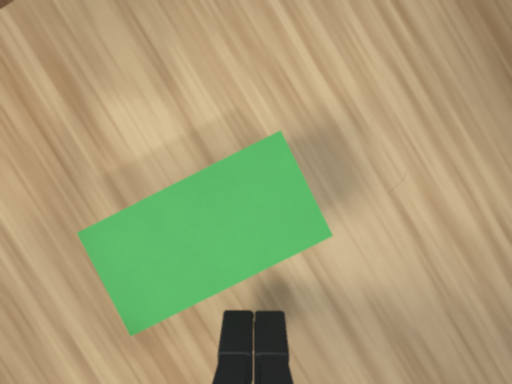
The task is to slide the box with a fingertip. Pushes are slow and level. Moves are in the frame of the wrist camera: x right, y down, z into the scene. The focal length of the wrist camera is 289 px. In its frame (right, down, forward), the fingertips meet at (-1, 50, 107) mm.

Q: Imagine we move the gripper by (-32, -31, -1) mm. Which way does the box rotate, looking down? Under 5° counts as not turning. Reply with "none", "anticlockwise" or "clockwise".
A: clockwise
